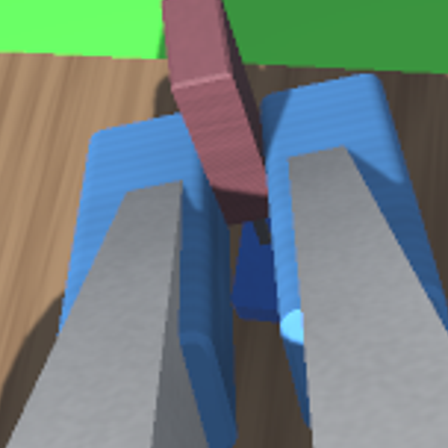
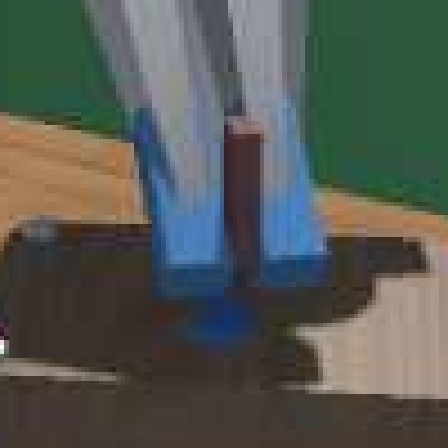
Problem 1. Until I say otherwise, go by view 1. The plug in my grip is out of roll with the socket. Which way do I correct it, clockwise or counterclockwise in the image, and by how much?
Clockwise, by 17°.

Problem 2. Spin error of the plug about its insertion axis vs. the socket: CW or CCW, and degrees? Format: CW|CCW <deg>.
CCW 17

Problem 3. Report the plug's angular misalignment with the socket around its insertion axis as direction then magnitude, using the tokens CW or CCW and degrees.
CCW 17

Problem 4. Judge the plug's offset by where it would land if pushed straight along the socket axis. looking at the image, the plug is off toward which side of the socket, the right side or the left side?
the left side

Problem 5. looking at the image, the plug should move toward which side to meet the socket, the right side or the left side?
the right side

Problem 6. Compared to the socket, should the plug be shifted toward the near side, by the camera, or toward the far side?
Toward the near side, 2.0 mm.

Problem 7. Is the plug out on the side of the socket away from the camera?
Yes
